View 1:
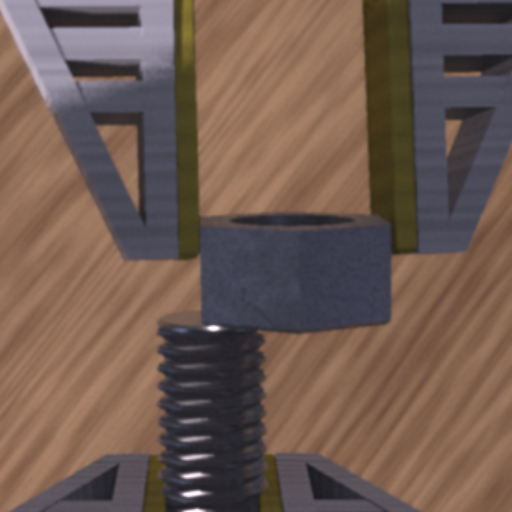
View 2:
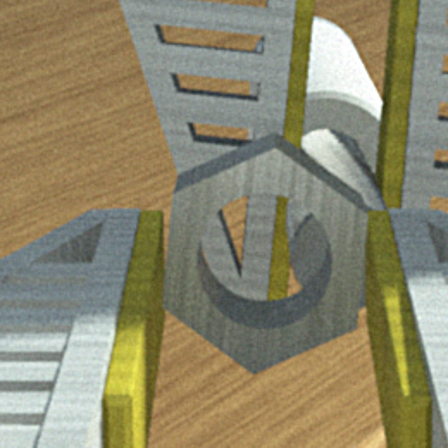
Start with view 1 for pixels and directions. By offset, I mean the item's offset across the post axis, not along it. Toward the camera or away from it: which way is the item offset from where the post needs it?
Toward
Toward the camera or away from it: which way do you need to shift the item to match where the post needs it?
Away
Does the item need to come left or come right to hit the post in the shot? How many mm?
Left, 6 mm
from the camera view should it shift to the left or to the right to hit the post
to the left
